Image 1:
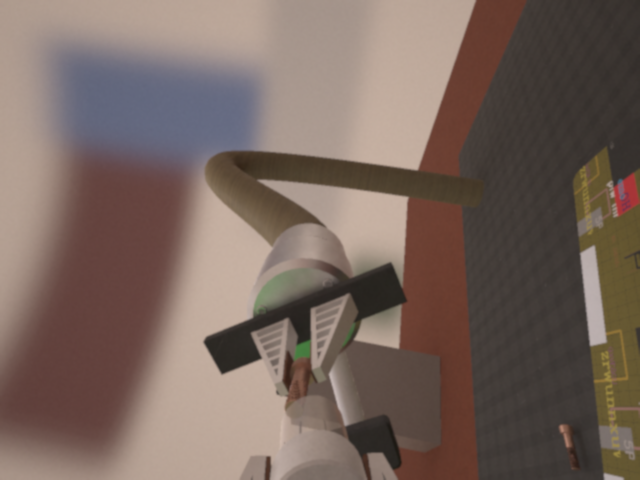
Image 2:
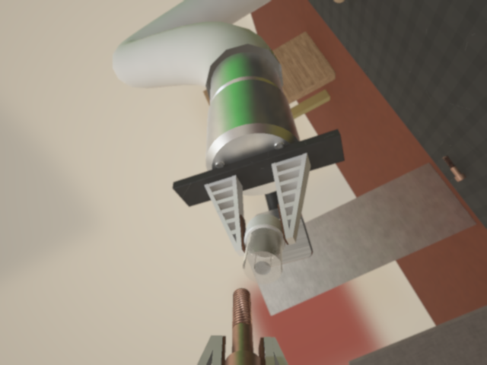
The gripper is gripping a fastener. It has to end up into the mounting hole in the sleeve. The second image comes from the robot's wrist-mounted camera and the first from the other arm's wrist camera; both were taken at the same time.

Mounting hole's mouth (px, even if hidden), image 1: [312, 426]
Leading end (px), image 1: [293, 409]
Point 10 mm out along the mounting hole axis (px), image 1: [310, 406]
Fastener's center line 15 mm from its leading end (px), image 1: [299, 386]
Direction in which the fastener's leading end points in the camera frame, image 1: [-0.06, 0.08, -1.00]
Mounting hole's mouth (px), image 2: [262, 268]
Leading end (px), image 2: [241, 294]
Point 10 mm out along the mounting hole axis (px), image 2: [260, 285]
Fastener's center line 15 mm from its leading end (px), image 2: [242, 333]
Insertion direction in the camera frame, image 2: [0.12, -0.36, 0.92]
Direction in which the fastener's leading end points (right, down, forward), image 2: [-0.02, -0.36, 0.93]
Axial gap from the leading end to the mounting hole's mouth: 18.2 mm
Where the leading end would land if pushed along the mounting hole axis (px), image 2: [247, 260]
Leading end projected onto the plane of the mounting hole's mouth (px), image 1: [293, 445]
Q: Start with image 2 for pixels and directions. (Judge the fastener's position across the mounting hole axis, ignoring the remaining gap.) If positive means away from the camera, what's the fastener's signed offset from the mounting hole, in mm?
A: -2.5 mm
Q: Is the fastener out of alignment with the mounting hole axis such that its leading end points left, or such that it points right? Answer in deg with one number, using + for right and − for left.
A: -8
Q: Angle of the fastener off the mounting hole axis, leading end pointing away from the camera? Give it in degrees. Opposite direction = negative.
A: +1
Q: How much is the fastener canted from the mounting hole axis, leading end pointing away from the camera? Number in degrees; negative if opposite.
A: +1
